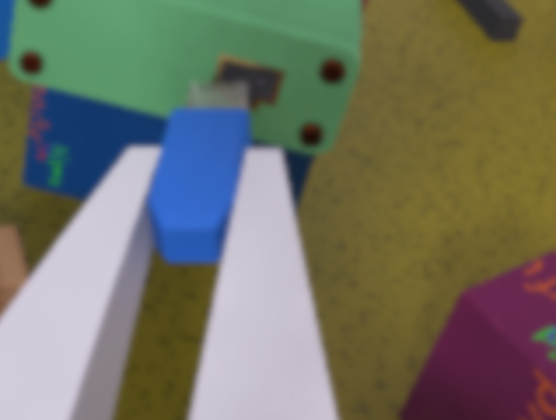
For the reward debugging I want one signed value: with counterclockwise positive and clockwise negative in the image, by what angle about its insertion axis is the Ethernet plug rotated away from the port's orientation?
16.5°

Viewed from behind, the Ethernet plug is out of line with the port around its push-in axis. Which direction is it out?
Counterclockwise

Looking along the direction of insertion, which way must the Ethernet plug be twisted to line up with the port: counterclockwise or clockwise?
clockwise

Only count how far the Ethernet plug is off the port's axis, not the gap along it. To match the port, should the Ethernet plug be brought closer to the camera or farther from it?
Closer

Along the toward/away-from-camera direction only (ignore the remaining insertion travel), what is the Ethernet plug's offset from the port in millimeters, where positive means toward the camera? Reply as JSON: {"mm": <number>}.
{"mm": -3.6}

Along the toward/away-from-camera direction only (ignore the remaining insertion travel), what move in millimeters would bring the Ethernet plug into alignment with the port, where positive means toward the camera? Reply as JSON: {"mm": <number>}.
{"mm": 3.6}

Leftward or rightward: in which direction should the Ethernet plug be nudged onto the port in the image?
Rightward

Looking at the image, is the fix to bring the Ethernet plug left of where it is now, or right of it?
The fix is to bring it right.

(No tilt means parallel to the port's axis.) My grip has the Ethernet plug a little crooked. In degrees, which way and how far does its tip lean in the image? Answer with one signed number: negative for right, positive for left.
1.9°

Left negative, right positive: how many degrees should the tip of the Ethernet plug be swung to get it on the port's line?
1.9°

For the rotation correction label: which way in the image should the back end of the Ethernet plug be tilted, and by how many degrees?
Left, 1.9°
